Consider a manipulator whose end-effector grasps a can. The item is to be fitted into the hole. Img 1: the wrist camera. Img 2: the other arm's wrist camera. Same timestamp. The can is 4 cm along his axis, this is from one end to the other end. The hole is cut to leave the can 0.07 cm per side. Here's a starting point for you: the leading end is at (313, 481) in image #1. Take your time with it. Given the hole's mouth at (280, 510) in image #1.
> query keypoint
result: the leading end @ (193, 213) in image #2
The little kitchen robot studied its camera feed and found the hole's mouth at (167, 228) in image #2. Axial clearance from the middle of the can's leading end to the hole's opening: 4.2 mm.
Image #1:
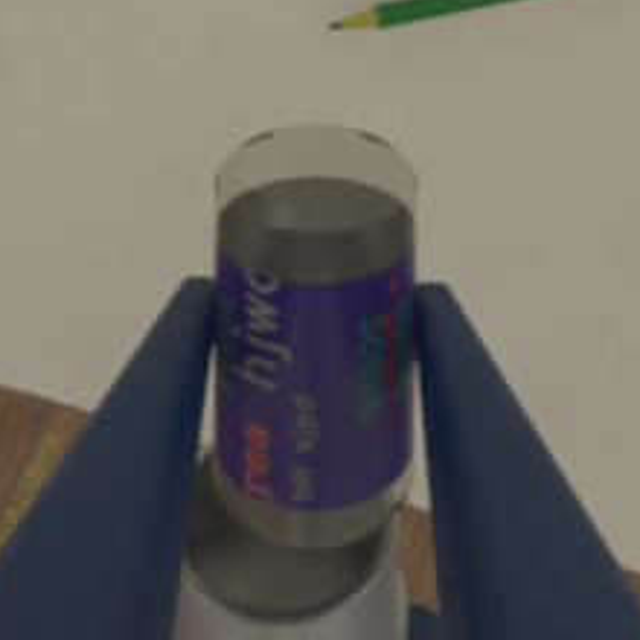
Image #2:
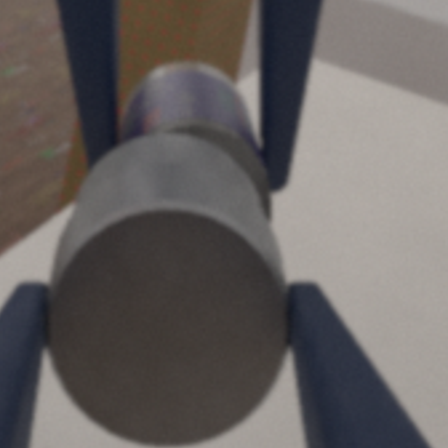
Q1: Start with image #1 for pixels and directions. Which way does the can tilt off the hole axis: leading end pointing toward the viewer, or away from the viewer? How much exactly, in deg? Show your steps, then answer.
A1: Leading end at (313, 481)
30 mm back along its center line: (315, 242)
If it were straight, that would be at (318, 257)
The difference has a component of 16.2 px away from the viewer
At about 5.33 px/mm, that's 16.2 / 5.33 = 3.0 mm
Its rear end leans asin(3.0 / 30) = 6° that way, so its leading end points toward the viewer
Answer: 6° toward

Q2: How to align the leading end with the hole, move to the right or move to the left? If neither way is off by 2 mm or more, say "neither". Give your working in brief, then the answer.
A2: Leading end at (313, 481), hole at (280, 510)
Gap along the axis ≈ 4.2 mm
Pushed straight in, it lands at (313, 512)
Its miss has a component of 32.4 px to the right
Scale that way ≈ 8.07 px/mm
Offset = 32.4 / 8.07 = 4.0 mm
Answer: Left

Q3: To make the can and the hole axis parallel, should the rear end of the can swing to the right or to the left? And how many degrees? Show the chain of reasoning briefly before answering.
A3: Leading end at (313, 481)
30 mm back along its center line: (315, 242)
If it were straight, that would be at (318, 257)
The difference has a component of 3.1 px to the left
At about 8.23 px/mm, that's 3.1 / 8.23 = 0.4 mm
Its rear end leans asin(0.4 / 30) = 1° that way, so its leading end points to the right
Answer: 1° right

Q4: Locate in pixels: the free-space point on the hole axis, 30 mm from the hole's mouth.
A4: (284, 287)

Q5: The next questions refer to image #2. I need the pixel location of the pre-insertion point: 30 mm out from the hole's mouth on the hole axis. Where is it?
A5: (167, 138)

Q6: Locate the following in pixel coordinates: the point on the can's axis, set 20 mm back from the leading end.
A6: (189, 164)

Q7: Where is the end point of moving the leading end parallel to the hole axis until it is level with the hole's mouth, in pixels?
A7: (194, 227)

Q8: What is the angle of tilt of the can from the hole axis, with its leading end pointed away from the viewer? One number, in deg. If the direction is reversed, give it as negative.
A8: -6

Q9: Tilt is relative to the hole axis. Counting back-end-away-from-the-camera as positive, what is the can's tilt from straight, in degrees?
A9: 6 degrees
